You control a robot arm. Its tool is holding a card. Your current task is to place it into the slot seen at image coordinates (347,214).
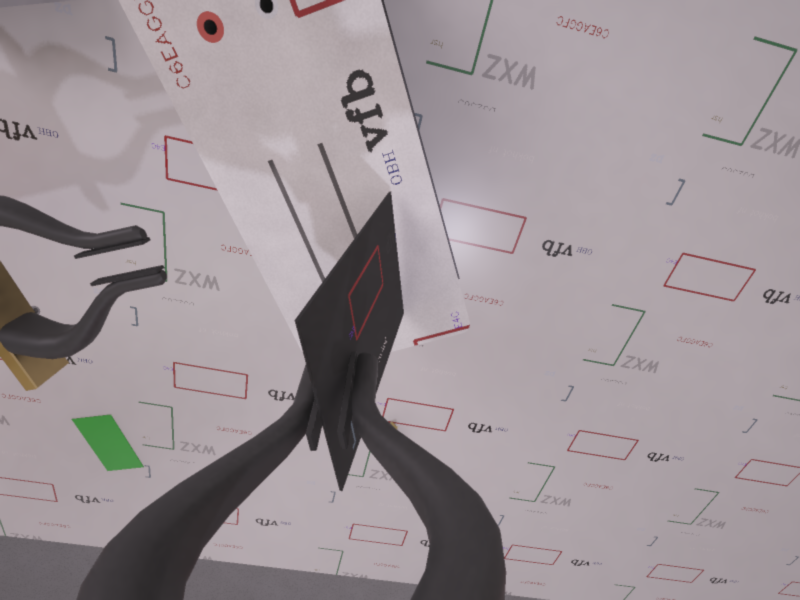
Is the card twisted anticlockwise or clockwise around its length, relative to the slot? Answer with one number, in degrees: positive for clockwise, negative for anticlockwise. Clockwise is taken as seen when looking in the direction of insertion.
+12
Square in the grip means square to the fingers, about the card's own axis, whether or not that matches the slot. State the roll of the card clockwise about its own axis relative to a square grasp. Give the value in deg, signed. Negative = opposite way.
0
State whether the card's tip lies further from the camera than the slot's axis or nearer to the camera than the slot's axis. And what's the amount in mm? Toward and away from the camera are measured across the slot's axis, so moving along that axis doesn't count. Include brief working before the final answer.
Tip at (397, 256), slot at (347, 214)
Gap along the axis ≈ 1.4 mm
Pushed straight in, it lands at (397, 255)
Its miss has a component of 31.7 px further from the camera
Scale that way ≈ 2.38 px/mm
Offset = 31.7 / 2.38 = 13.3 mm
Answer: 13.3 mm further
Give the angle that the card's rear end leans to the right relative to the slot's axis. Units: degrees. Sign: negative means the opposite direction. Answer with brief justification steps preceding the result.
Tip at (397, 256)
50 mm back along its center line: (363, 328)
If it were straight, that would be at (396, 322)
The difference has a component of 31.1 px to the left
At about 3.33 px/mm, that's 31.1 / 3.33 = 9.3 mm
Its rear end leans asin(9.3 / 50) = 11° that way, so its tip points to the right
Answer: -11
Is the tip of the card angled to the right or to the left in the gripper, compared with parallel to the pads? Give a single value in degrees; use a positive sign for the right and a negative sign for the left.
+12
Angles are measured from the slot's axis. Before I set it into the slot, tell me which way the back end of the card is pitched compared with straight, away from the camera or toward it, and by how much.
Away from the camera by 5°
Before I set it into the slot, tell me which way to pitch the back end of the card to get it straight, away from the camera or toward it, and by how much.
Toward the camera by 5°
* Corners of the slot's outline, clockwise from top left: (317, 145), (322, 143), (372, 274), (368, 276)
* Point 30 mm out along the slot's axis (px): (337, 242)
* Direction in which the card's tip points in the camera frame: [0.19, -0.51, 0.84]
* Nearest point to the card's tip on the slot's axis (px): (346, 215)
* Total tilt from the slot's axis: 12°
